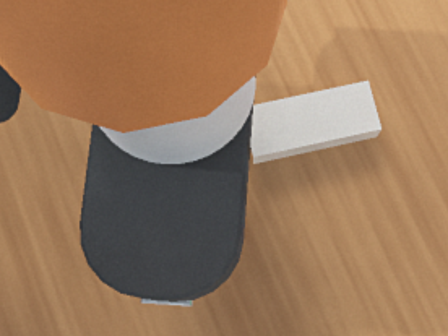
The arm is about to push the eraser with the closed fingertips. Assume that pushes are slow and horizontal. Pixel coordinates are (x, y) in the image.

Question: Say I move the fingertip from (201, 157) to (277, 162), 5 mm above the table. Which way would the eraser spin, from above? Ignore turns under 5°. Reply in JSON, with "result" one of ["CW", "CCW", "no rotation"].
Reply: {"result": "CCW"}
